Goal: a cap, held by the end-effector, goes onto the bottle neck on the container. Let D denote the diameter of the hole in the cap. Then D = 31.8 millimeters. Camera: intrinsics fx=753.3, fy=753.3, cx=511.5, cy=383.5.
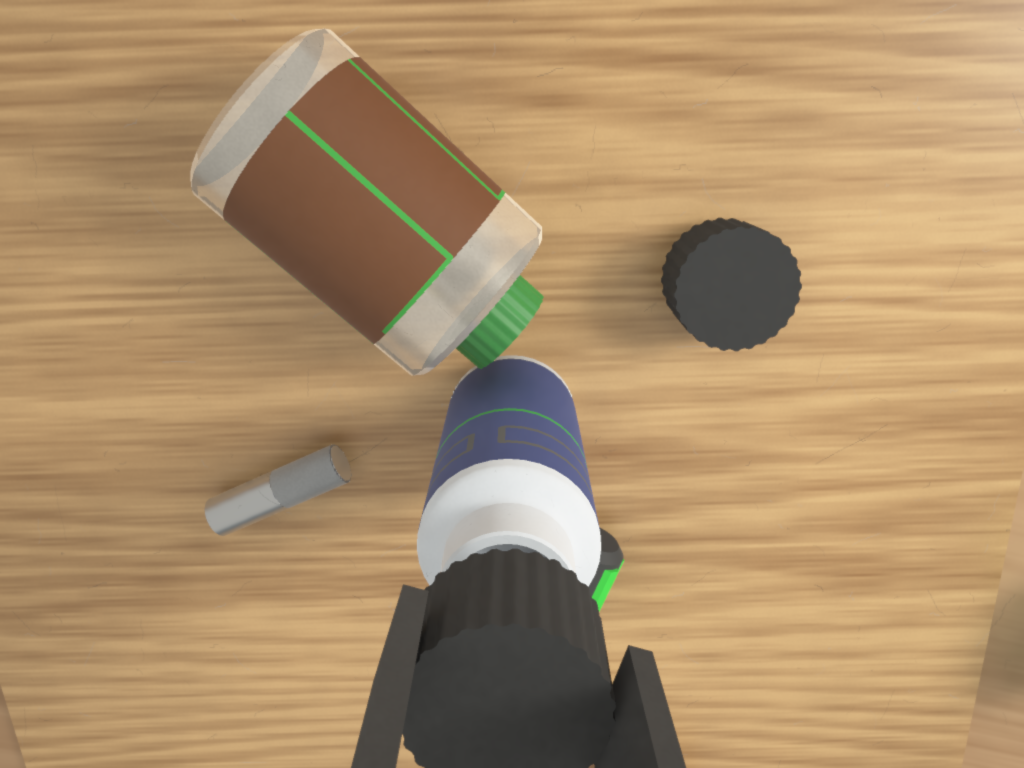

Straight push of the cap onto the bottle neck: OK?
Yes. It's lined up and straight, so guide it straight on.
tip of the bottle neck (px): (507, 594)
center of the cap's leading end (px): (507, 630)
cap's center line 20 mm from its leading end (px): (505, 704)
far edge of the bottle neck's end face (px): (506, 650)
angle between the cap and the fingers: 2 degrees
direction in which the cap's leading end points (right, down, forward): [0.01, -0.33, 0.95]
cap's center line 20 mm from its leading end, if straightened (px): (505, 704)
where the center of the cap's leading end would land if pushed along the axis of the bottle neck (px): (508, 593)
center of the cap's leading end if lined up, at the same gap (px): (507, 632)
